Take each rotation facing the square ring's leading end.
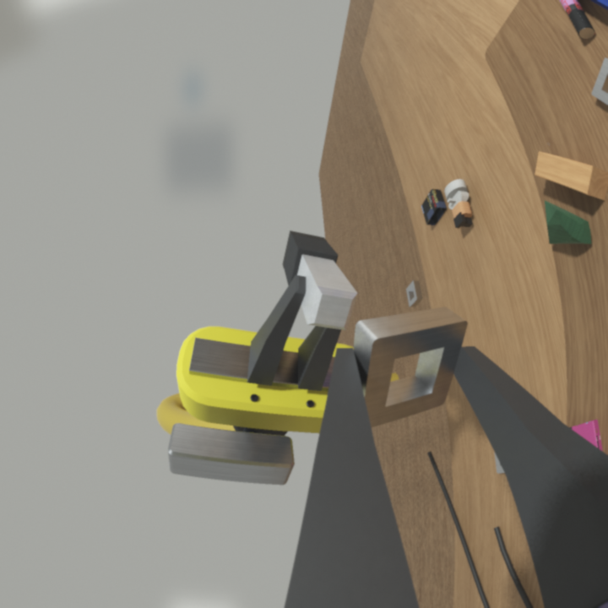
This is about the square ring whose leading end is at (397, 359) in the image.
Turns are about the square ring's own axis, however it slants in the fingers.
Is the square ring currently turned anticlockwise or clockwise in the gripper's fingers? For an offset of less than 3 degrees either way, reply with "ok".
ok

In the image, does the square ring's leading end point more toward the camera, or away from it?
Away
